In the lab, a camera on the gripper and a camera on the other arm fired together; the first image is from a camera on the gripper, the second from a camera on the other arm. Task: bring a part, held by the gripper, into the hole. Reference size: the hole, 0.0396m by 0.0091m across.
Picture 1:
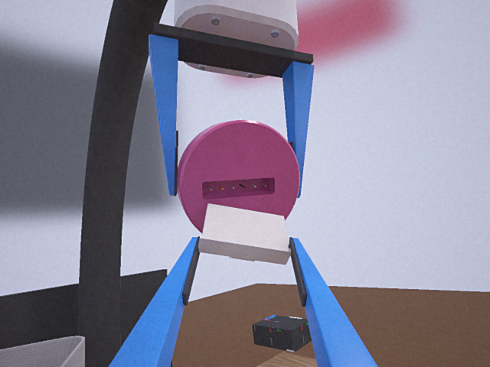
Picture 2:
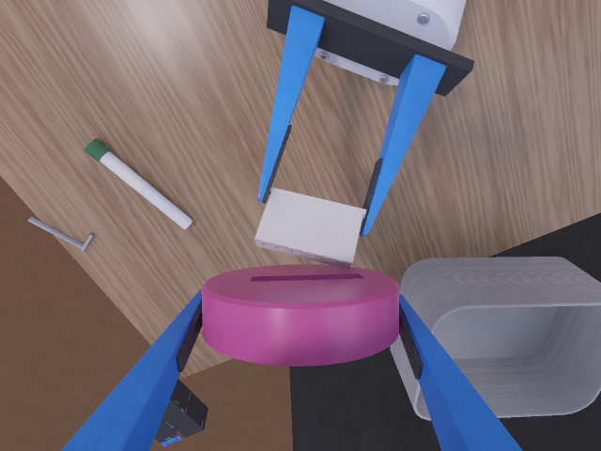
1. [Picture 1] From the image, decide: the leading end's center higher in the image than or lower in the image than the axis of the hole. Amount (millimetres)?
Lower, 13.0 mm

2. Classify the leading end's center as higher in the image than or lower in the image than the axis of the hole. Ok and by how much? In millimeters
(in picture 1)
Lower, 13.0 mm

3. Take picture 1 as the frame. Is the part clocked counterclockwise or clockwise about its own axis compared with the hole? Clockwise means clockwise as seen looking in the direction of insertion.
Clockwise

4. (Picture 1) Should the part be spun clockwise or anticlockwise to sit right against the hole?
anticlockwise

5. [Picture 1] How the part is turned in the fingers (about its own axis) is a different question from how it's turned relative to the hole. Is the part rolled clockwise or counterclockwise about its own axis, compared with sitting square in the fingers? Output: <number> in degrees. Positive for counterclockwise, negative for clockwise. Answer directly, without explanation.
-12

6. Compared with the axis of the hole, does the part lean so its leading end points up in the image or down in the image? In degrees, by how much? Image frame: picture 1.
Up, 25°

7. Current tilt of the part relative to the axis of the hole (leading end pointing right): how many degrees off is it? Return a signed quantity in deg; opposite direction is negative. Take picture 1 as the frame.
18
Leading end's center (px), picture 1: (244, 215)
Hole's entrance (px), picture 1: (240, 188)
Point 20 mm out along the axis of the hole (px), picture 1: (254, 196)
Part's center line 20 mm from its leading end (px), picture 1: (244, 245)
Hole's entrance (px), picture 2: (307, 277)
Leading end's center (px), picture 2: (302, 254)
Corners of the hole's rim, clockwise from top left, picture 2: (251, 276), (358, 273), (365, 278), (250, 281)
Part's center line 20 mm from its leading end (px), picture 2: (315, 210)
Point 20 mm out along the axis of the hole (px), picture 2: (306, 221)
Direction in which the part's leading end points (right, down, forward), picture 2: [-0.26, 0.87, -0.41]
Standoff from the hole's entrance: 6.5 mm
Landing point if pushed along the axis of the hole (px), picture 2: (302, 271)
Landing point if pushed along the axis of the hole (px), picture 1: (240, 212)

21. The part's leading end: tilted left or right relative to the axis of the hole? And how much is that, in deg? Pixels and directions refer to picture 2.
Left, 15°
